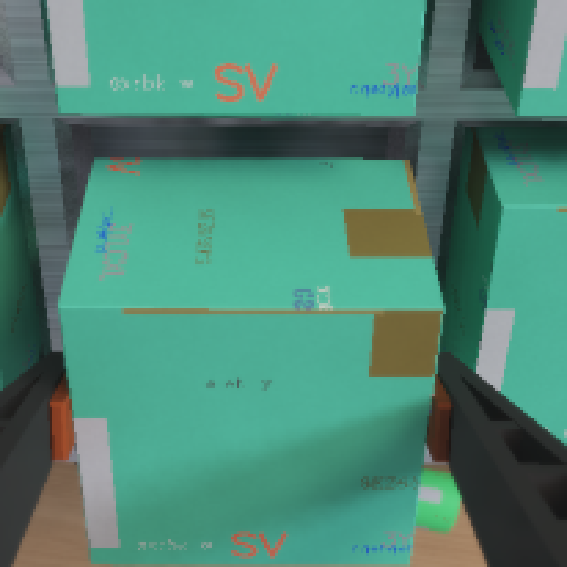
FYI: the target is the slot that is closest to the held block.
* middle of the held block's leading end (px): (251, 286)
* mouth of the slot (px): (238, 272)
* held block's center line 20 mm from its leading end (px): (251, 373)
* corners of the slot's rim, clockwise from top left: (68, 130), (407, 132), (381, 391), (96, 389)

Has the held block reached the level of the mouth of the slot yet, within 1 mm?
no
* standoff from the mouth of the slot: 3.9 mm
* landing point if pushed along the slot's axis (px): (251, 272)
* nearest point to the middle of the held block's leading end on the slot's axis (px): (238, 286)
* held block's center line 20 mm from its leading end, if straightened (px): (251, 373)

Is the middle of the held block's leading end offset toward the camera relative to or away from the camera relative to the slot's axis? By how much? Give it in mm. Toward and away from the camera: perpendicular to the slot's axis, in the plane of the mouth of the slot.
0.0 mm

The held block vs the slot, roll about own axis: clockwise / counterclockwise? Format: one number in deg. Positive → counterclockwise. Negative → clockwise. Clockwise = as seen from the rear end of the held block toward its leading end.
0
